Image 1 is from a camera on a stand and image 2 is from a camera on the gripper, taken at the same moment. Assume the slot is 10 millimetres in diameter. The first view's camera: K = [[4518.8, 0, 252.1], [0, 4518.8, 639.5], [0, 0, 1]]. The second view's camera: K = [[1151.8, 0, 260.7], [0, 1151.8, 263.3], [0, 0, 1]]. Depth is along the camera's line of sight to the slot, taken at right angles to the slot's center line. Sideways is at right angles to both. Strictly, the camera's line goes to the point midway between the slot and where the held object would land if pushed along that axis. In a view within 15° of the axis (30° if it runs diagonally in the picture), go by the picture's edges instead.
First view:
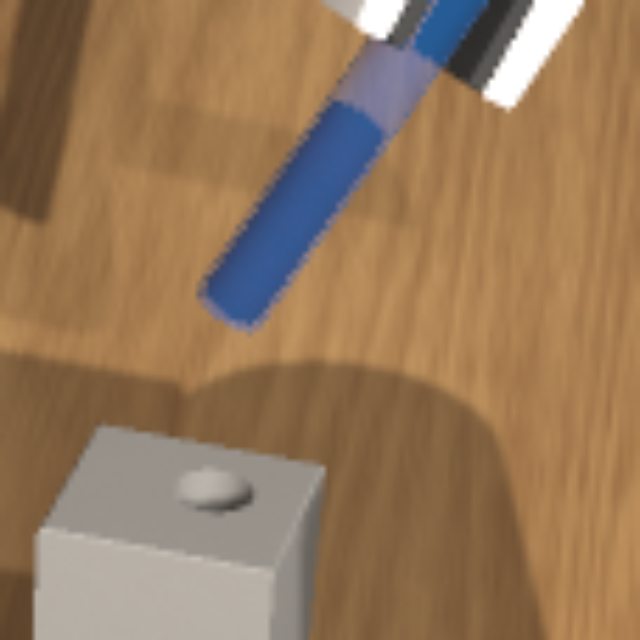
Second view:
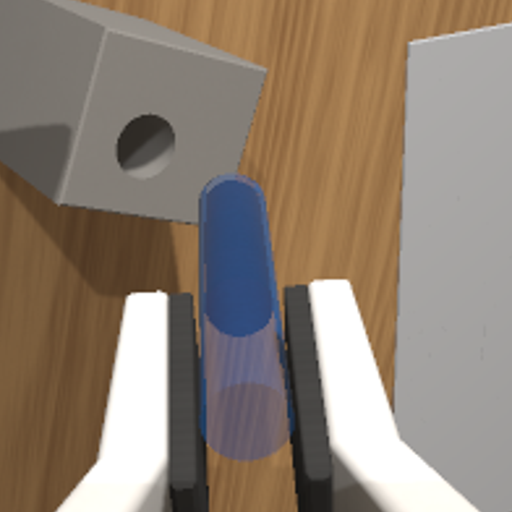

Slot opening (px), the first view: (213, 491)
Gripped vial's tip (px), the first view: (225, 311)
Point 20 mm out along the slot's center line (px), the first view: (224, 348)
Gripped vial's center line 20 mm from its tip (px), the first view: (317, 179)
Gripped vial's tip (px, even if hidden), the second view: (231, 201)
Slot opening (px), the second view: (146, 146)
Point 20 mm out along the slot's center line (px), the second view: (213, 186)
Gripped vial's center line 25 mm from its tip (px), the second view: (238, 291)
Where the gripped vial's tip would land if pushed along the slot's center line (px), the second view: (146, 150)
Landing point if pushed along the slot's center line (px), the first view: (212, 488)

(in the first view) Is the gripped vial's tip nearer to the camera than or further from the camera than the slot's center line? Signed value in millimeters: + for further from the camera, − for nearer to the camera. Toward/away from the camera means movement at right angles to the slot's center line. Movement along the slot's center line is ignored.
+0.6

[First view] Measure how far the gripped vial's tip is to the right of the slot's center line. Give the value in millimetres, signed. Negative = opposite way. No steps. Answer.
-0.2

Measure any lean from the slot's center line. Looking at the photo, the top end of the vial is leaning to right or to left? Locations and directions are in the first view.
right

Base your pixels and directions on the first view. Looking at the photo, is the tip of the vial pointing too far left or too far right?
It's pointing too far left.

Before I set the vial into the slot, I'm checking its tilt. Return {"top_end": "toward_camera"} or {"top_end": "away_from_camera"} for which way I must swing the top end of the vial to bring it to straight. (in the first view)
{"top_end": "toward_camera"}

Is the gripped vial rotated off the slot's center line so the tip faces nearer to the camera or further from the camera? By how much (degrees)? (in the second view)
Further, 23°

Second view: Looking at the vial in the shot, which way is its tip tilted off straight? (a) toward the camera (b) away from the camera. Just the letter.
b
